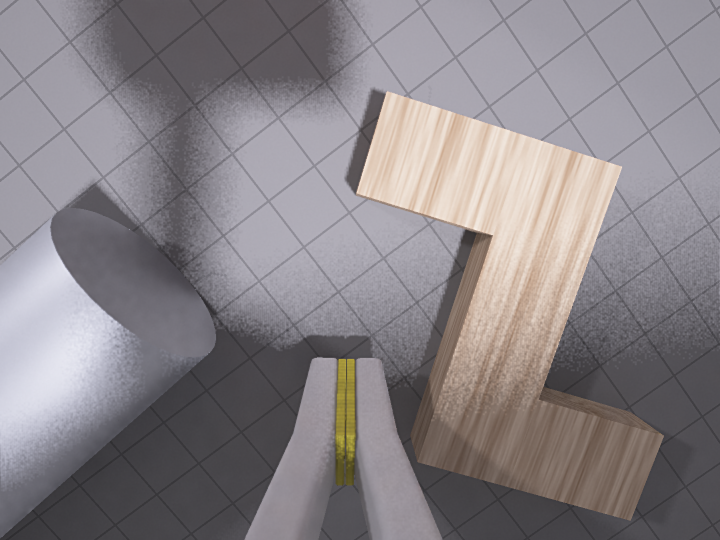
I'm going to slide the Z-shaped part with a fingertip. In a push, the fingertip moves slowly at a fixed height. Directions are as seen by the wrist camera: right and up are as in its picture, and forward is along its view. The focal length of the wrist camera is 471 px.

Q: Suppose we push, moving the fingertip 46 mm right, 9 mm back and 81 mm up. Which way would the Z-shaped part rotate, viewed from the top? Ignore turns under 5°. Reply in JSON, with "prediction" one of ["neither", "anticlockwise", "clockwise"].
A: {"prediction": "clockwise"}
